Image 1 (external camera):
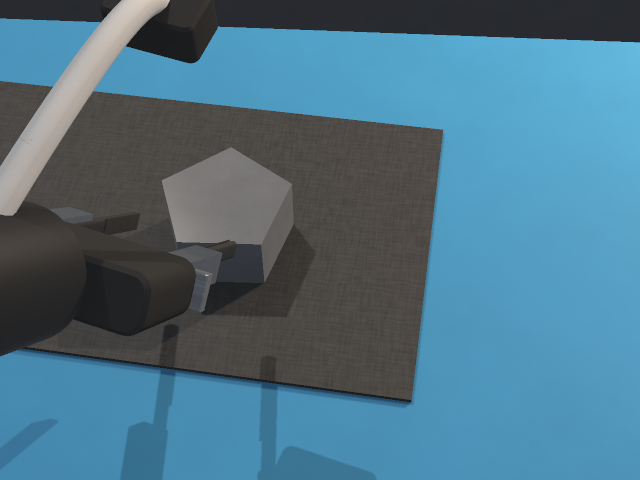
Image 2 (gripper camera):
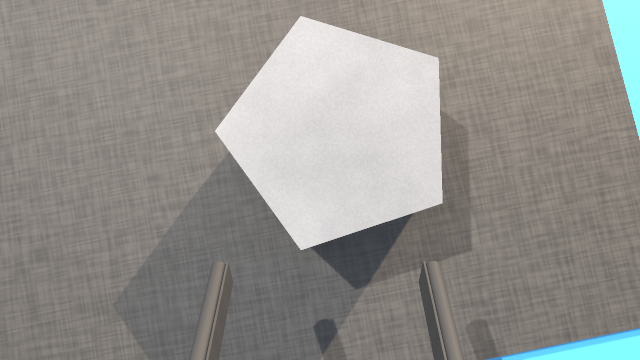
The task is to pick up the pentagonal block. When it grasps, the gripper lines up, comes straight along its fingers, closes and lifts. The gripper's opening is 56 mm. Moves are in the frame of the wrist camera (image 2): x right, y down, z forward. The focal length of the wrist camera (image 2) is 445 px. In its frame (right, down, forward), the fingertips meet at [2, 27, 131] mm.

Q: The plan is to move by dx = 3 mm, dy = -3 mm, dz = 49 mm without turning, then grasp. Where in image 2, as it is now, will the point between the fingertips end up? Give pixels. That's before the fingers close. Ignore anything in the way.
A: [330, 239]

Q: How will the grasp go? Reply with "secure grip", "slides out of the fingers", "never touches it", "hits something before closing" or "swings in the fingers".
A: slides out of the fingers
